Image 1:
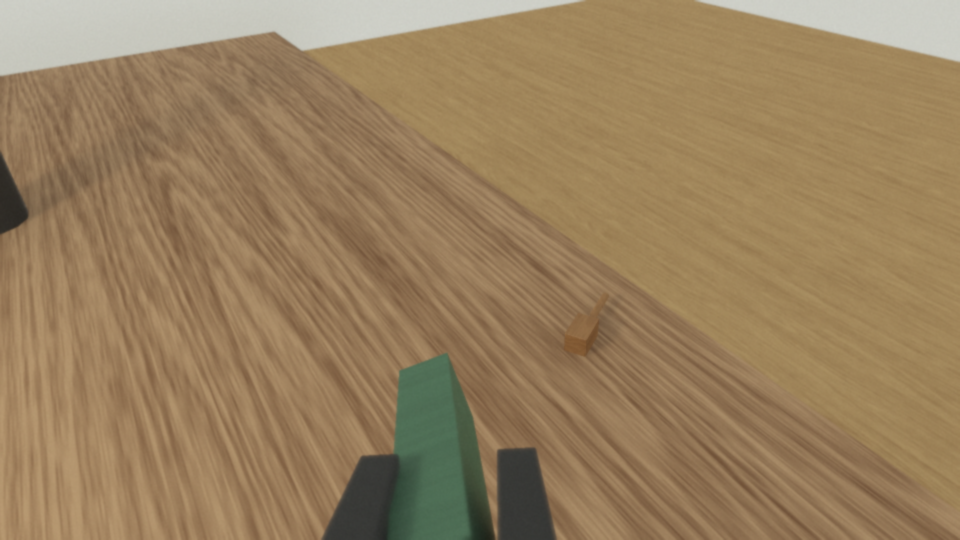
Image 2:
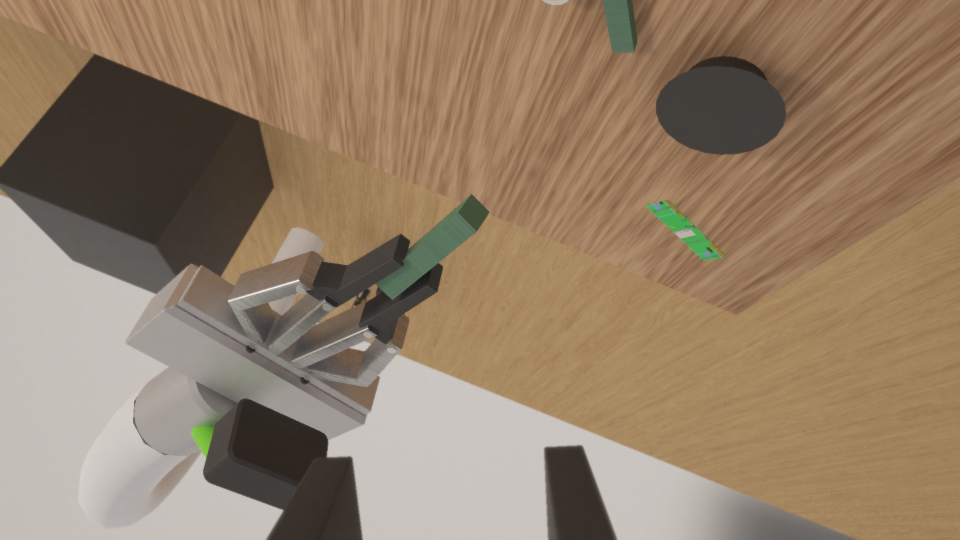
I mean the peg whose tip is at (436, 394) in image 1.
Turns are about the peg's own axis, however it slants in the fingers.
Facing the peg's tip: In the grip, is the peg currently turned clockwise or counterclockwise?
Clockwise
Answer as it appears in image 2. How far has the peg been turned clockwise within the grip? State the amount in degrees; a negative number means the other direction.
16
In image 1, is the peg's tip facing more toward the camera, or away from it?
Away
